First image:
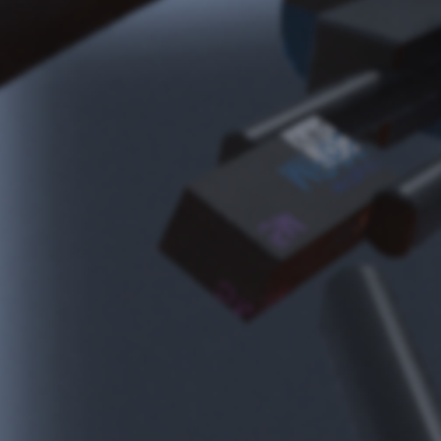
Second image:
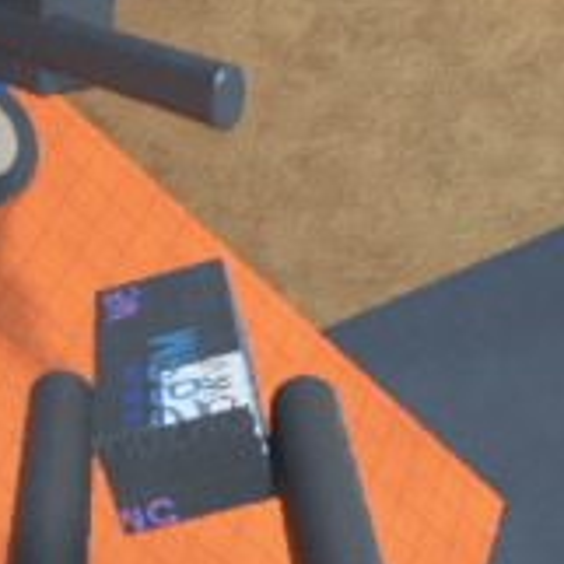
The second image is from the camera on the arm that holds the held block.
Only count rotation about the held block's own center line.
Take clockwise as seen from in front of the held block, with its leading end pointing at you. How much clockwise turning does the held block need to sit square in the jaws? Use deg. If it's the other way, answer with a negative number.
-18

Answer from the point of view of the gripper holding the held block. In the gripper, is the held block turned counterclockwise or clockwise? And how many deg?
counterclockwise, 18°

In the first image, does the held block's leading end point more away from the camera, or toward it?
toward

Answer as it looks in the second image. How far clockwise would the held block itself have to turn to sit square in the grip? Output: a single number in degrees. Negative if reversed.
18

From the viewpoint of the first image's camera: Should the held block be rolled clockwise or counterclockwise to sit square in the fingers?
counterclockwise
